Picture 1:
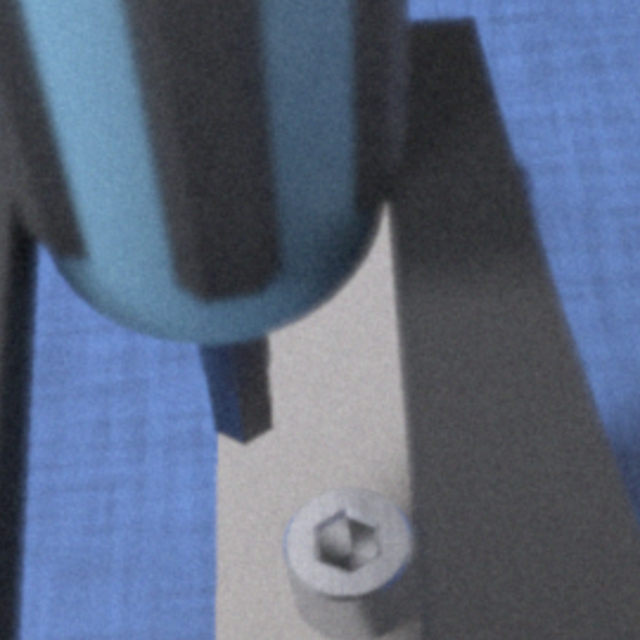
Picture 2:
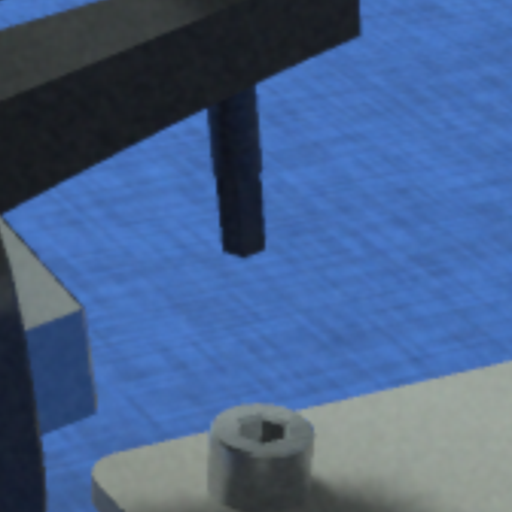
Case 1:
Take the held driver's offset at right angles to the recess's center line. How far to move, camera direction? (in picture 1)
1.0 mm toward the camera.

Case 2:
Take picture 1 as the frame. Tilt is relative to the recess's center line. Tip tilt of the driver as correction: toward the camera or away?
As correction, the tip should be tilted 11° toward the camera.

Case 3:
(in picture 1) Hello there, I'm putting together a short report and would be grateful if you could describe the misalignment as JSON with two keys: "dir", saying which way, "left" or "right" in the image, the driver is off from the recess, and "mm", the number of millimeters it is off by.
{"dir": "left", "mm": 6.3}

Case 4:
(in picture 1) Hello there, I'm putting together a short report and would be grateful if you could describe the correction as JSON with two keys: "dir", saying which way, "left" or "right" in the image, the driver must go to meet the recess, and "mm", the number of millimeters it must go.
{"dir": "right", "mm": 6.3}

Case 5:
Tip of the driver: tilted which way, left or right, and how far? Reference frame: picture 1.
3° to the left

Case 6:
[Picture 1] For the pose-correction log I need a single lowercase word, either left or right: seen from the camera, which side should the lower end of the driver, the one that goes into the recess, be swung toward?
right
